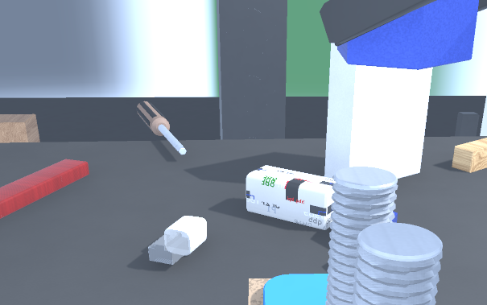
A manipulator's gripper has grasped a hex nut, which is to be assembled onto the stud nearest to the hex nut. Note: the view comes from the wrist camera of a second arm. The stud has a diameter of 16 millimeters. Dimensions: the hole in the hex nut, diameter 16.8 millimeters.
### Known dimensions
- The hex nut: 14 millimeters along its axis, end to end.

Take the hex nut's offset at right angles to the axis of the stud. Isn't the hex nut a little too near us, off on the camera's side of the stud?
Yes

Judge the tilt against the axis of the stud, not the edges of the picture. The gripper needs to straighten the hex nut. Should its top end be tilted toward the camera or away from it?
away

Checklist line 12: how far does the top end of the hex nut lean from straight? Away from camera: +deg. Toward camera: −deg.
-4°

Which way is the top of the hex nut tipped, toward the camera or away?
toward

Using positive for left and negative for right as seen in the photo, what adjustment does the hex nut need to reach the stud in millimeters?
+5.6 mm

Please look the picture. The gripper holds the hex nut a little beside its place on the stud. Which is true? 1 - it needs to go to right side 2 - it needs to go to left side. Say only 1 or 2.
2

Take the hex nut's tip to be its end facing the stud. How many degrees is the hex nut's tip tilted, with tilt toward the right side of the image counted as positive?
2°
